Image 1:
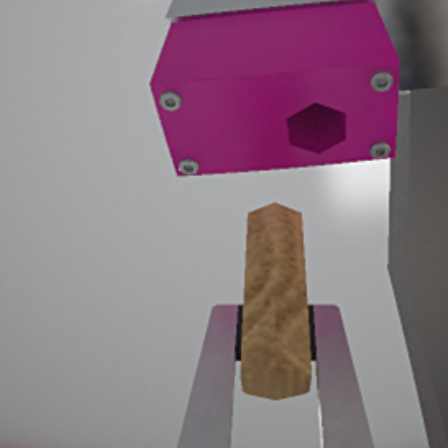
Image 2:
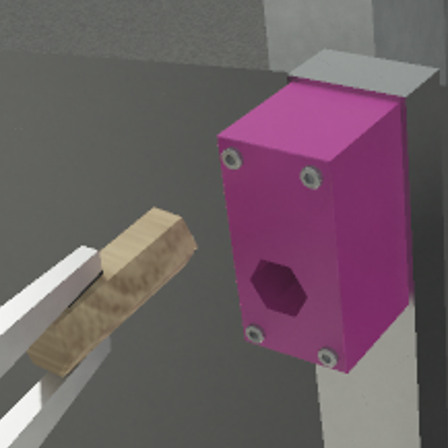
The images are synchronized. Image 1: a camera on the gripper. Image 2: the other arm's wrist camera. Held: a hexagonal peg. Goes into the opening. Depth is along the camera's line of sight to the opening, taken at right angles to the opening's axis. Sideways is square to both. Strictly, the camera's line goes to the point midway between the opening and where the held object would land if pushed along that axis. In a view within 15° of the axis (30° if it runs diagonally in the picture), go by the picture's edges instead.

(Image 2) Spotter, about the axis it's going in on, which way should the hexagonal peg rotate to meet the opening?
Counterclockwise
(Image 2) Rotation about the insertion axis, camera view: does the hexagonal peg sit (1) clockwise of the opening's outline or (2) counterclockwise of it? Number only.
1
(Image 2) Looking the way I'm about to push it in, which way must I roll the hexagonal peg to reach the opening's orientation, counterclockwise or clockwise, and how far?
Counterclockwise, 6°.
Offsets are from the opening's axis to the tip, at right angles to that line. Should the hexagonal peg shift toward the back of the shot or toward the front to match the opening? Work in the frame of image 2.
Toward the front
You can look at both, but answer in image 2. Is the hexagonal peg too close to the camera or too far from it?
Too far
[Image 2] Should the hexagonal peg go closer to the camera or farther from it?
Closer
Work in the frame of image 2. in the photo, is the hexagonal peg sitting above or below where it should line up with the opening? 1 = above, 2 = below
1
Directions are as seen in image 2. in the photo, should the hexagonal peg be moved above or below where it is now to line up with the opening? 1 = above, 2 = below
2
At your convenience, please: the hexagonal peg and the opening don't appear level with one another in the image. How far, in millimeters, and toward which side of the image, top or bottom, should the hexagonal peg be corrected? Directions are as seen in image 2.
Toward the bottom, 32 mm
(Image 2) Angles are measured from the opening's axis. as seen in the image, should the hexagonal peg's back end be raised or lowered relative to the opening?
it should be raised.
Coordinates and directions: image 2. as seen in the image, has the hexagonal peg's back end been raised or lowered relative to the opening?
it's been lowered.
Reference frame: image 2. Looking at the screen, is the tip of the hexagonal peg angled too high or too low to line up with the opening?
Too high
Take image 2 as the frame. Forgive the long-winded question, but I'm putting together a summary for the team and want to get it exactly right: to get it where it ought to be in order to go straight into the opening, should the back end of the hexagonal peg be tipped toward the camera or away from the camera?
Away
